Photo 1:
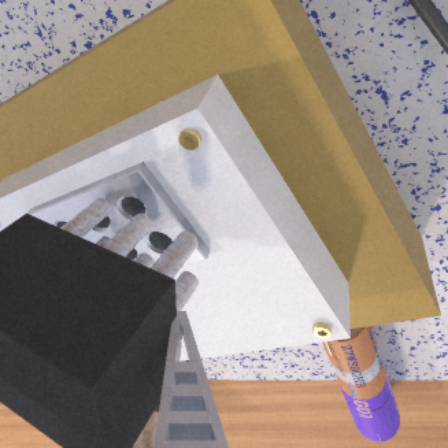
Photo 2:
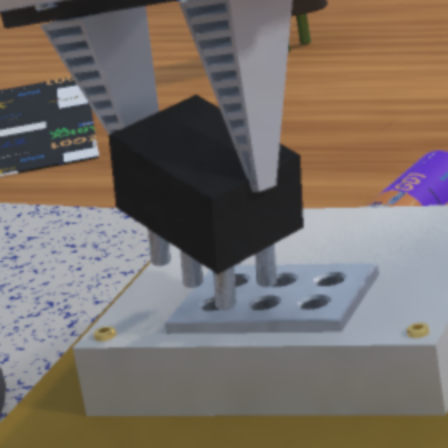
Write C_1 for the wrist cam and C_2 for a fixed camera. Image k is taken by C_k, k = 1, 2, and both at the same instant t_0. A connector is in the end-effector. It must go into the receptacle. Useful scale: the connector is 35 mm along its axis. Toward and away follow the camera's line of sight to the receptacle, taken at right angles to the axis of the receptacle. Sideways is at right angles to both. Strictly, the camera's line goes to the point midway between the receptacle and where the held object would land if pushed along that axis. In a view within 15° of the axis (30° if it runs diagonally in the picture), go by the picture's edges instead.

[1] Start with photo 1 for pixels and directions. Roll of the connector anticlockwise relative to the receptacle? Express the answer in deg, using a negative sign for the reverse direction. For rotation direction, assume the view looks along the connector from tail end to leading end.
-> -32
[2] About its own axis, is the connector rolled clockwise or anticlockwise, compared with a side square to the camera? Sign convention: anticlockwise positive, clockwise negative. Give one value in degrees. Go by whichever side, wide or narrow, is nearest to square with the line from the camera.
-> 34
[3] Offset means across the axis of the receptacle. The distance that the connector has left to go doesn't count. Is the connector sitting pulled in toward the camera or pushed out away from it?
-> Pulled in toward the camera, 12 mm.
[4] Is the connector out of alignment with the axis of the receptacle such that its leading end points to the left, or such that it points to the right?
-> right
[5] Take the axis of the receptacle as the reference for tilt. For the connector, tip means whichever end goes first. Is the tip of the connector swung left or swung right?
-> It's swung right.
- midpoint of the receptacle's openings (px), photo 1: (111, 237)
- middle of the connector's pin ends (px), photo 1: (145, 241)
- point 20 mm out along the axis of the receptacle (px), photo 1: (68, 305)
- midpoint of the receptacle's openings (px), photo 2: (273, 291)
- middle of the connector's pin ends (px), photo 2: (213, 270)
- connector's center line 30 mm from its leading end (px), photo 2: (205, 163)
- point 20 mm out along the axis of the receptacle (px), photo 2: (260, 212)
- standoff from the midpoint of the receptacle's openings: 5 mm
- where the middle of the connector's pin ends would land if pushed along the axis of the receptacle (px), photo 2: (217, 290)
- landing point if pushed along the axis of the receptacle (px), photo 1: (154, 225)
